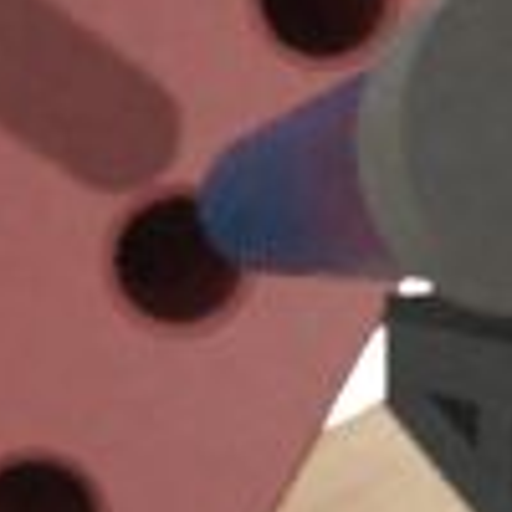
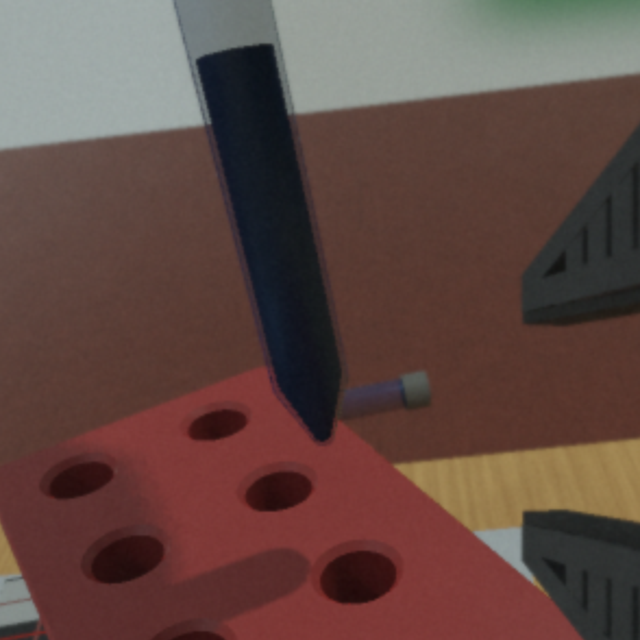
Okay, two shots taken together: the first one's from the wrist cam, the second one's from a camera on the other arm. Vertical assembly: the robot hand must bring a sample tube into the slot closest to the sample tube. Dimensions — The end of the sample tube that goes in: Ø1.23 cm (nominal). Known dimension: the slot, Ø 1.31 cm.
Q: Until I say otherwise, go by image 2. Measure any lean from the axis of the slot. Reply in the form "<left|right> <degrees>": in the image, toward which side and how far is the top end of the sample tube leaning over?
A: left 3
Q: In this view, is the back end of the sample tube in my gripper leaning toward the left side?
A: Yes
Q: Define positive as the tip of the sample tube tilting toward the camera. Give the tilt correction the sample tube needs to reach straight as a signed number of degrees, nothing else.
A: -3
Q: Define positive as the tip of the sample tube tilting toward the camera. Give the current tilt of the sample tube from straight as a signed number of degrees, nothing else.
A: 3
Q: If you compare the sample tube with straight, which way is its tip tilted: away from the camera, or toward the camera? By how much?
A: Toward the camera, 3 degrees
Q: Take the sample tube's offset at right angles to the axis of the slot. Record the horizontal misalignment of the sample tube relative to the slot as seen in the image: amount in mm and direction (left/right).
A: 2 mm left
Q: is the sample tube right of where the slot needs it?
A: no
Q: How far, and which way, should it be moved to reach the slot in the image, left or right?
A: 2 mm right
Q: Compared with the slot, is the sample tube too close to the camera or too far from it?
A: Too far
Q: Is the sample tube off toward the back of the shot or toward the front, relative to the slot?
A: Toward the back
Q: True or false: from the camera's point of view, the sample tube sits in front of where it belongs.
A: False
